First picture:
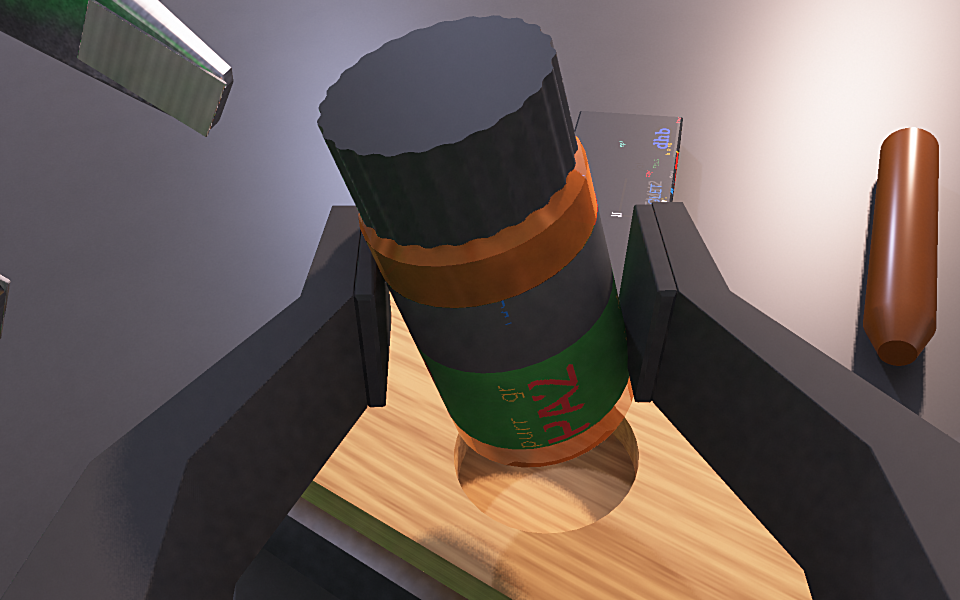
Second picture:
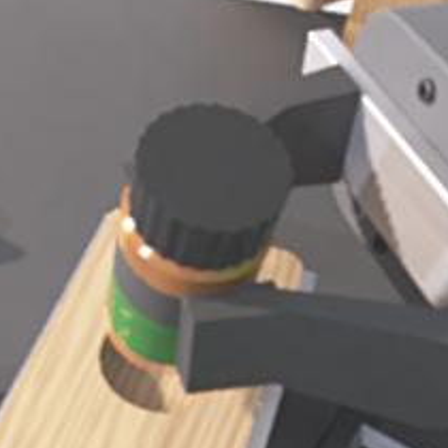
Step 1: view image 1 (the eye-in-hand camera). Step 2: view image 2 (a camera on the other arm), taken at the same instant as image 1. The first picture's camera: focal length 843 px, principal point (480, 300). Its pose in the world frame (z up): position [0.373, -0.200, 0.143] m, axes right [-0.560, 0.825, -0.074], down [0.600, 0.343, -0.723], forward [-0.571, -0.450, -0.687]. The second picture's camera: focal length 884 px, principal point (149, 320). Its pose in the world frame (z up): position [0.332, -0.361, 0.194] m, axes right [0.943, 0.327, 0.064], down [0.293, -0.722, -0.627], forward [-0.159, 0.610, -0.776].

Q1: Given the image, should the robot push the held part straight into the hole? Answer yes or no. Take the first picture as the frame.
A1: No. Tilt the held part's rear end 11.2 deg right, pivoting on its lower end. Then push it straight in.
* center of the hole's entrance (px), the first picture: (545, 451)
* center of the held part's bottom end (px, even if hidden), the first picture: (544, 395)
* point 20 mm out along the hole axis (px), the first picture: (542, 367)
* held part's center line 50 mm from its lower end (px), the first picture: (445, 112)
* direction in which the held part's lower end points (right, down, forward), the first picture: [0.27, 0.69, 0.67]
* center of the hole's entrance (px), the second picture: (163, 358)
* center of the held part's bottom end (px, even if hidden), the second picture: (167, 320)
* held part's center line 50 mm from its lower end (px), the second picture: (210, 180)
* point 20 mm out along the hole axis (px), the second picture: (170, 302)
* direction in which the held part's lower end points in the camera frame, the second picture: [-0.12, 0.47, 0.87]
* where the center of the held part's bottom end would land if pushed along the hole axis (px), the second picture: (162, 358)
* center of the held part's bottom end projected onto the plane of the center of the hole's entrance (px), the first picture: (545, 451)
